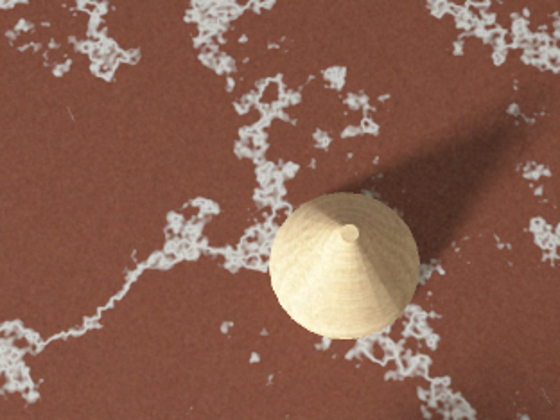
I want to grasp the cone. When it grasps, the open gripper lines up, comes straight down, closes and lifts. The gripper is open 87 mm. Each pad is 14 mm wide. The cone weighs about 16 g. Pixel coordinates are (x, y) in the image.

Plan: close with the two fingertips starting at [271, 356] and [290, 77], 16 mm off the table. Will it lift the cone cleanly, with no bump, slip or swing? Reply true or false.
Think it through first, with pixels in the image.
Way in: clear.
The fingers overlap it by 3 mm from their tips.
They only catch its edge, so the first finger pushes it aside.
Answer: false
